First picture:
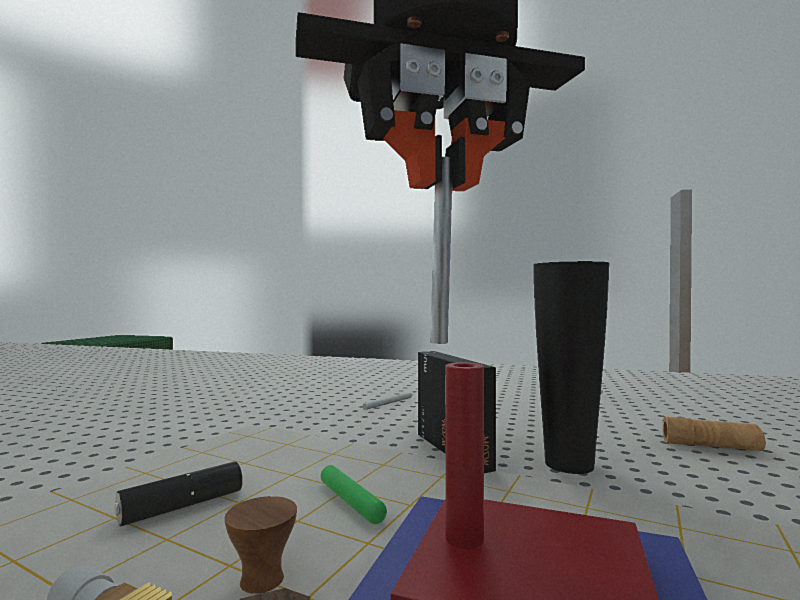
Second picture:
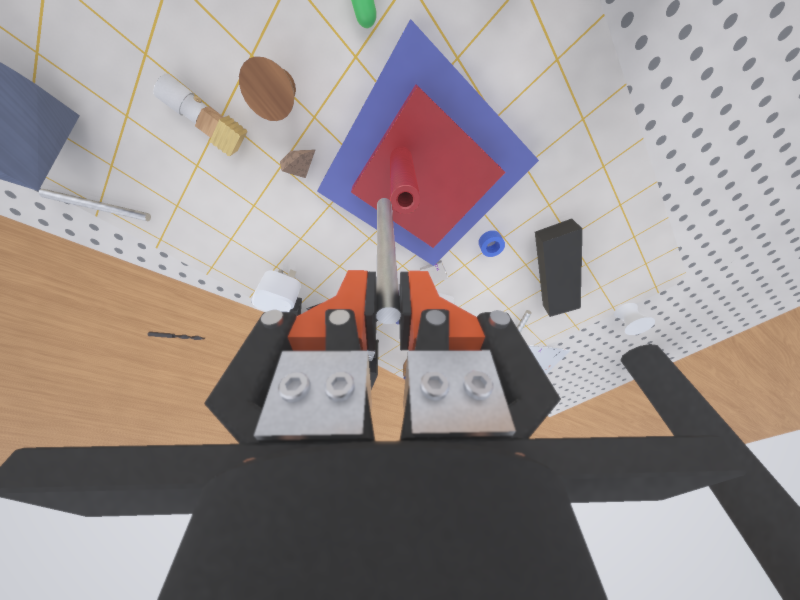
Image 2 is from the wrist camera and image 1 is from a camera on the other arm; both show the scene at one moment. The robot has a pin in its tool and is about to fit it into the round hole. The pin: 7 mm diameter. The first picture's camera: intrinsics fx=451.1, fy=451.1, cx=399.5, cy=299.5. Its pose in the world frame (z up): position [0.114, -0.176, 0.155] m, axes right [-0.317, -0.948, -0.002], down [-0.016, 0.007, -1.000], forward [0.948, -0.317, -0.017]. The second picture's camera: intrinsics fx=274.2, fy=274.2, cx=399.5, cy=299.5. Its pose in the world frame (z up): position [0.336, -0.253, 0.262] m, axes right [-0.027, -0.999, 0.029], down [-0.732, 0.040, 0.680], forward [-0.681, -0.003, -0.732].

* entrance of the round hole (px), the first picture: [464, 365]
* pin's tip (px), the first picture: [438, 342]
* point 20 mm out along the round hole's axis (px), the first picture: [464, 315]
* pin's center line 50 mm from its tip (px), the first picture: [442, 217]
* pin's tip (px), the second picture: [384, 205]
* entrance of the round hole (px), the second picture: [405, 200]
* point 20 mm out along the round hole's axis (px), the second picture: [407, 218]
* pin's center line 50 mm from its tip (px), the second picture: [386, 267]
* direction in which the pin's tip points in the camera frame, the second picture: [-0.06, -0.69, 0.72]
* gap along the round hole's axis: 9.2 mm
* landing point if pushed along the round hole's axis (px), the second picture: [384, 197]
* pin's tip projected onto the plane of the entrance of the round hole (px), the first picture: [438, 365]

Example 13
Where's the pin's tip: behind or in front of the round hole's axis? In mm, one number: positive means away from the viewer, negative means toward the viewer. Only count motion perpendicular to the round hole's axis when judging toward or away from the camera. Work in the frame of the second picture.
-2.0

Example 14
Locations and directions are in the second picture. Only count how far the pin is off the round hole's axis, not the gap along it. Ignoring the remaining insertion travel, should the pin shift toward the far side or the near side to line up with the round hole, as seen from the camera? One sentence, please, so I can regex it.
It should shift toward the far side.

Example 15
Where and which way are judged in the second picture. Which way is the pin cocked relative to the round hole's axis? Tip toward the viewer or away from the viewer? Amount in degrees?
toward, 1 degree

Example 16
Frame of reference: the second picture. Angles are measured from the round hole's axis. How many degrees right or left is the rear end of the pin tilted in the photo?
2° right.

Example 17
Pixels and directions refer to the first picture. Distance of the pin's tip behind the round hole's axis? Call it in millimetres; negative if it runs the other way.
-2.6
